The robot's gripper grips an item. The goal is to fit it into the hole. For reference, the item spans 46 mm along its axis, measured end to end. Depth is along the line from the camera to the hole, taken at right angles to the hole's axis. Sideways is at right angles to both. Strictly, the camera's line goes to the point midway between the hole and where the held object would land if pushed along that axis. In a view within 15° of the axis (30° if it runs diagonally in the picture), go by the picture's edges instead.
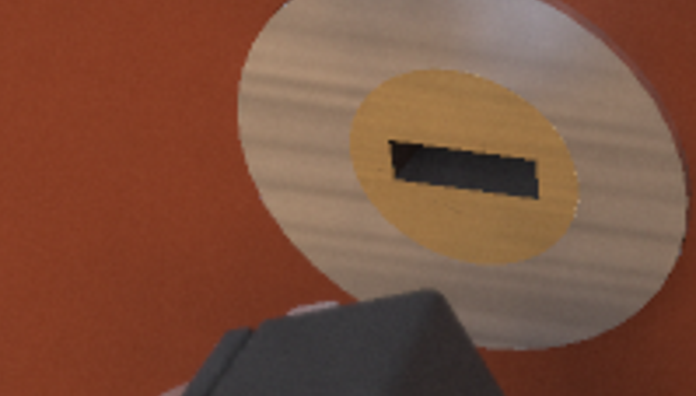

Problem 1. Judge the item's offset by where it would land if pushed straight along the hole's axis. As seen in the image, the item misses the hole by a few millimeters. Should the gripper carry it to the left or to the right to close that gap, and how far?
To the right, 1.5 mm

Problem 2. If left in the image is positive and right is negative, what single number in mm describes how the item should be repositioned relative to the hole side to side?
-1.5 mm

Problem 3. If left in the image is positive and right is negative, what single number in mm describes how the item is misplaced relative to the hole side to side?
+1.5 mm

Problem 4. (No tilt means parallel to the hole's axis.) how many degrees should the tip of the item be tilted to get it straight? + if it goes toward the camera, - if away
+4°

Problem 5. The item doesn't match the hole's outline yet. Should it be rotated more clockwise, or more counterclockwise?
It should be rotated more clockwise.

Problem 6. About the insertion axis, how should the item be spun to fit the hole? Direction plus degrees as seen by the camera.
CW 21°

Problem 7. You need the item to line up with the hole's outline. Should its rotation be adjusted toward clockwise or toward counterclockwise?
It should be adjusted toward clockwise.

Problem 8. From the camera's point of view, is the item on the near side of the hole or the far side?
The far side.

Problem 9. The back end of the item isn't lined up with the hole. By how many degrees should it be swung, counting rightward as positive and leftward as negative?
+7°
